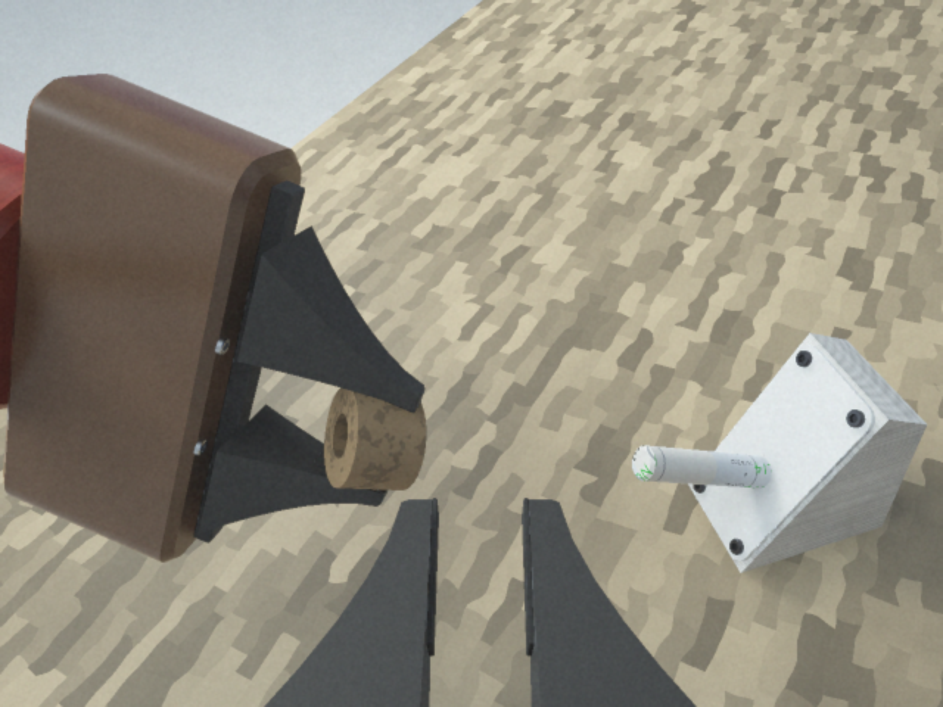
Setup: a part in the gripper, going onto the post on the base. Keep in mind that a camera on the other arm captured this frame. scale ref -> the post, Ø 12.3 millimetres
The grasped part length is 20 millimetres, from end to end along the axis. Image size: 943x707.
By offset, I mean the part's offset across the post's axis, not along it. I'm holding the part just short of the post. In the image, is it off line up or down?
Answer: up

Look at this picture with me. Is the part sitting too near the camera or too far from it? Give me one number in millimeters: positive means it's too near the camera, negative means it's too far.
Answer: +1.8 mm

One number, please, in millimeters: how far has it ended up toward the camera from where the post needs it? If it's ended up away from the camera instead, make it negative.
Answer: +1.8 mm

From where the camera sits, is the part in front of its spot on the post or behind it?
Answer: in front
